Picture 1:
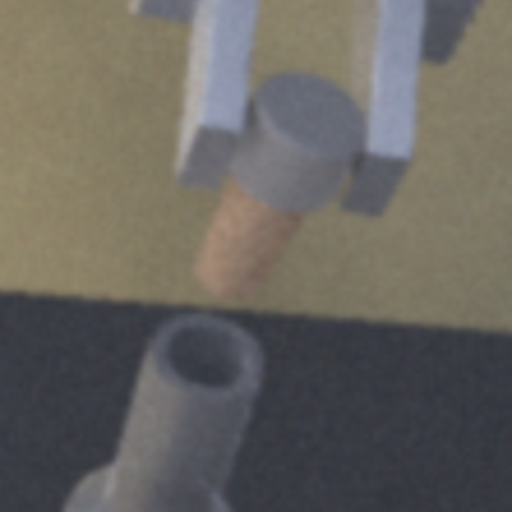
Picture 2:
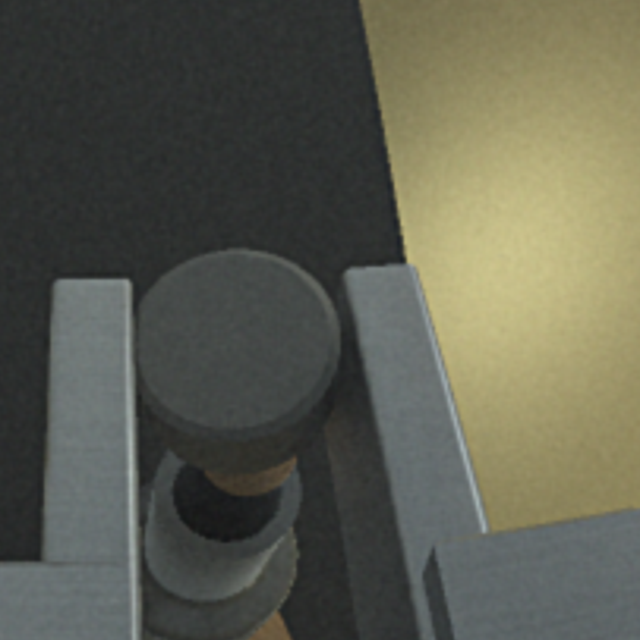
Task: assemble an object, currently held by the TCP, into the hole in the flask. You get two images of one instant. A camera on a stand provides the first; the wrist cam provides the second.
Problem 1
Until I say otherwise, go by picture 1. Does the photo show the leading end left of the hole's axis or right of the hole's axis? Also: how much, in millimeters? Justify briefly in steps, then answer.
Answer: Leading end at (227, 274), hole at (206, 355)
Gap along the axis ≈ 21.8 mm
Pushed straight in, it lands at (202, 355)
Its miss has a component of 4.0 px left
Scale that way ≈ 5.5 px/mm
Offset = 4.0 / 5.5 = 0.7 mm
Answer: left, 0.7 mm
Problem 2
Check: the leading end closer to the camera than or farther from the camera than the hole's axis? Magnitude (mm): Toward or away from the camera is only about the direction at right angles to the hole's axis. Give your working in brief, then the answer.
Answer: Picture 1: leading end at (227, 274), hole at (206, 355)
Picture 2: leading end at (248, 450), hole at (227, 491)
Let g be the gap along the axis, d the offset away from picture 1's camera, and s the offset to the right in picture 1
s ≈ -0.7 mm
In picture 1 it looks 14.9 mm out along the axis: 0.7 g + 0.72 d = 14.9
In picture 2 it looks 5.9 mm out along the axis: 0.25 g - 0.95 d - 0.2 s = 5.9
Solving: g = 21.7 mm, d = -0.4 mm
Answer: closer, 0.4 mm
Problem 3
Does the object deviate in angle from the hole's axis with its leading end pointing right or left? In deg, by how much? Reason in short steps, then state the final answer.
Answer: Leading end at (227, 274)
30 mm back along its center line: (288, 158)
If it were straight, that would be at (265, 153)
The difference has a component of 23.9 px right
At about 5.92 px/mm, that's 23.9 / 5.92 = 4.0 mm
Its rear end leans asin(4.0 / 30) = 8° that way, so its leading end points left
Answer: left, 8°
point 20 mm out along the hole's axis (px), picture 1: (229, 281)
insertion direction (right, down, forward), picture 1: [-0.11, 0.65, 0.75]
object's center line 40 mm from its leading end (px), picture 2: (233, 345)
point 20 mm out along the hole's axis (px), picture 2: (241, 456)
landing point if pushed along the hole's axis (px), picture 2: (232, 490)
